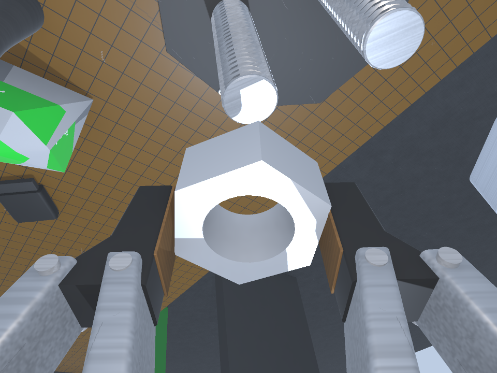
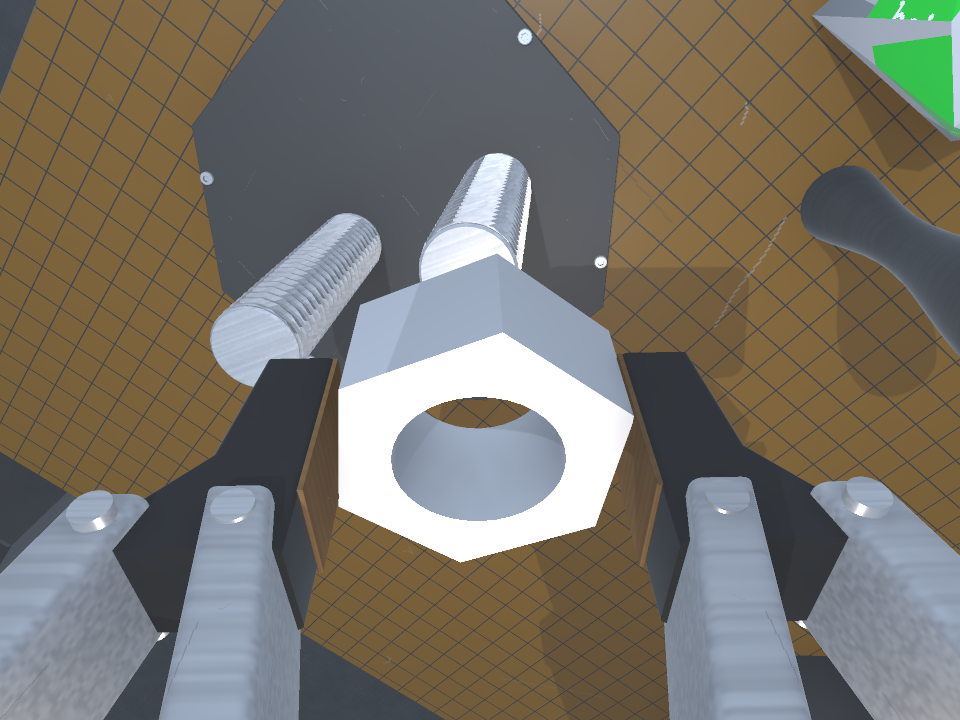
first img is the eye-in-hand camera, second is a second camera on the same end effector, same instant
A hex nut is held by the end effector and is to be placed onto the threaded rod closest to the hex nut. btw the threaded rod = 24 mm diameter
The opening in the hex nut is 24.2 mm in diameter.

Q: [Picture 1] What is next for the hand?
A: Tilt the hex nut's tail end 5° to the right and 10° away from the viewer, pivoting on its leading end. Shift the hex nut 6.9 mm to the right and 1.4 mm away from the viewer. Then push it straight on.
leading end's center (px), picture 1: [247, 185]
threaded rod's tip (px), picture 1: [250, 101]
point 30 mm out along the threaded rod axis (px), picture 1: [261, 148]
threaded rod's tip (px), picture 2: [467, 273]
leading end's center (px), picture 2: [477, 373]
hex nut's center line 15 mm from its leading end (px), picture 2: [478, 437]
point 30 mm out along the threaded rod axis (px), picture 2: [449, 327]
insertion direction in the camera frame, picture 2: [0.10, -0.46, 0.88]
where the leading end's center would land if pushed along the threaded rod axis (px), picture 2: [498, 275]
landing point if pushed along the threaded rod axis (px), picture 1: [233, 102]

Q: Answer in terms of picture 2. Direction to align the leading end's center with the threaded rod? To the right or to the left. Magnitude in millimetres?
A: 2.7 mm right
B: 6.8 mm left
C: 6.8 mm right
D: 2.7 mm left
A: B

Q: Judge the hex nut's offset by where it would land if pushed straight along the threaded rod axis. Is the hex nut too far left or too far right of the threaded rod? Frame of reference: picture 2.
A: right
